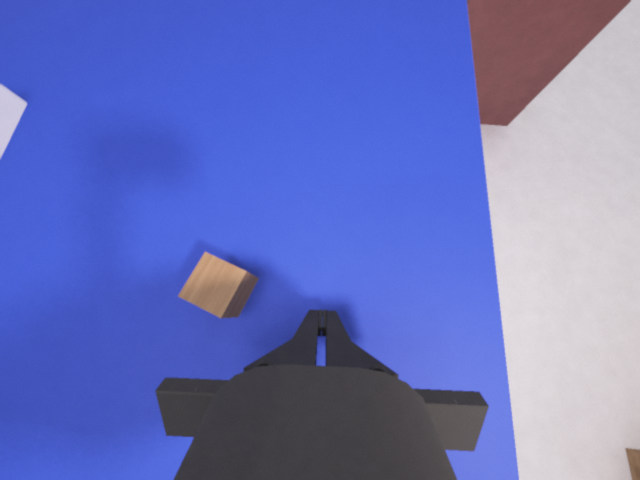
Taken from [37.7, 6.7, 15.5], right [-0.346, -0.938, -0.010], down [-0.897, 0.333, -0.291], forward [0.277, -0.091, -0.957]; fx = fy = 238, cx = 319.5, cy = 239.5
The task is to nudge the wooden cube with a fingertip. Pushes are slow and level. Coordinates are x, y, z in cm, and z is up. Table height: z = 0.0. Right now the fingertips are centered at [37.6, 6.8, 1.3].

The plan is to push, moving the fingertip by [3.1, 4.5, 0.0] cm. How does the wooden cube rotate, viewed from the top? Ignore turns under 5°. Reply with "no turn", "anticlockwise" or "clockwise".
no turn

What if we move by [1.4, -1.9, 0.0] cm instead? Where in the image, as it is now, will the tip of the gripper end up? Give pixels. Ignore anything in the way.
[345, 278]

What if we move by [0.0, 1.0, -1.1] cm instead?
[307, 319]

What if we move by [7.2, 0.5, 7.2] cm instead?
[239, 122]

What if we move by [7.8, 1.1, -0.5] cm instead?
[267, 205]

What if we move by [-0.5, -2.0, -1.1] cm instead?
[355, 309]
